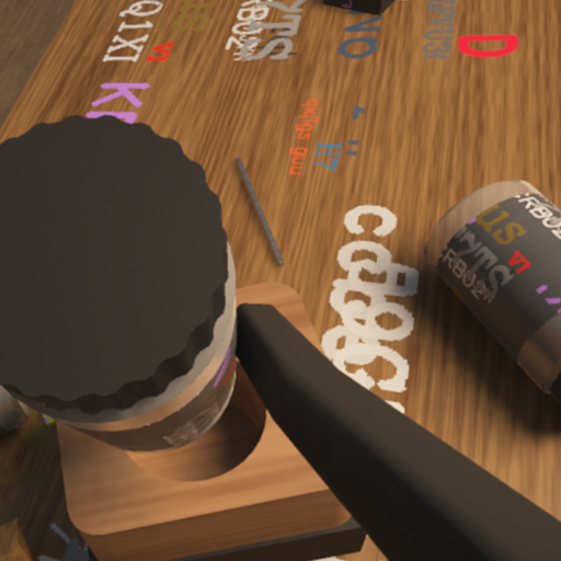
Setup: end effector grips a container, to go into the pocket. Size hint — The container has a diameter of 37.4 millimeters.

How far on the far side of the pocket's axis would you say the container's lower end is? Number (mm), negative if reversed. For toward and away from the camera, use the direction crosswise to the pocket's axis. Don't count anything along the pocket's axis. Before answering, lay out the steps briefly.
Lower end at (148, 368), pocket at (187, 410)
Gap along the axis ≈ 31.3 mm
Pushed straight in, it lands at (165, 432)
Its miss has a component of 17.1 px closer to the camera
Scale that way ≈ 3.45 px/mm
Offset = 17.1 / 3.45 = 5.0 mm
=> -5.0

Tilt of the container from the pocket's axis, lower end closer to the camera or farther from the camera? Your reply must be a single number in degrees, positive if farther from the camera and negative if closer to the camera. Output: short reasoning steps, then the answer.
Lower end at (148, 368)
50 mm back along its center line: (106, 304)
If it were straight, that would be at (104, 205)
The difference has a component of 82.4 px closer to the camera
At about 4.73 px/mm, that's 82.4 / 4.73 = 17.4 mm
Its top leans asin(17.4 / 50) = 20° that way, so its lower end points farther from the camera
=> +20
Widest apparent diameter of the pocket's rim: 153 px
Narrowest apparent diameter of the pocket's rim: 133 px
